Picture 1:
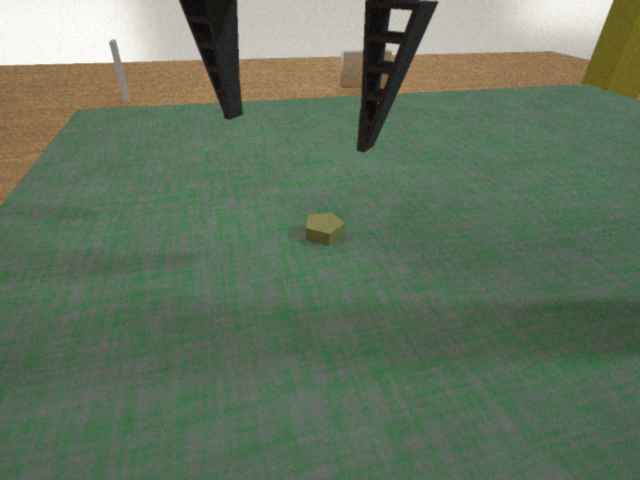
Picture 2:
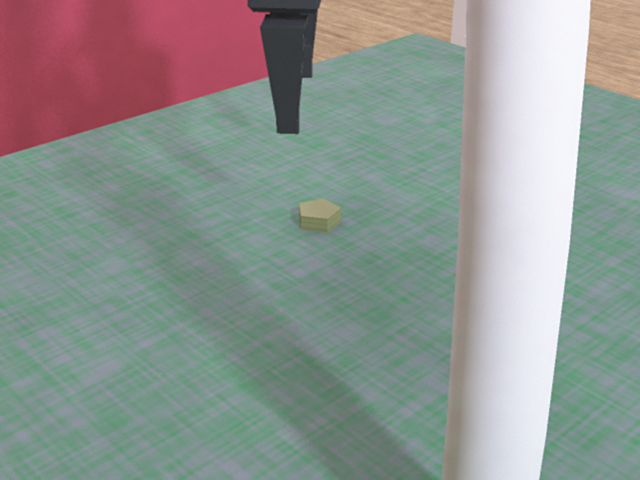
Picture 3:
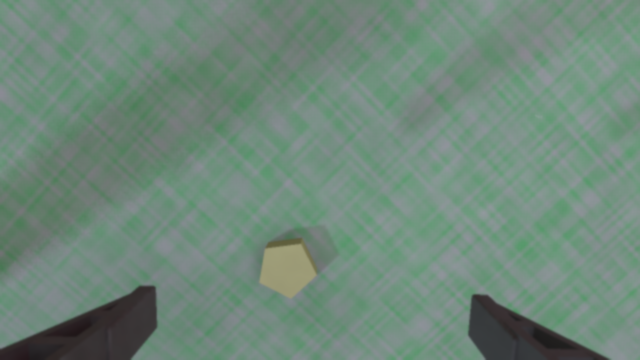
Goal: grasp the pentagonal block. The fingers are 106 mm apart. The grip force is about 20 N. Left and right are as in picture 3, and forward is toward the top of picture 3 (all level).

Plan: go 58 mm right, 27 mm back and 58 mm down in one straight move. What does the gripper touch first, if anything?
Nothing
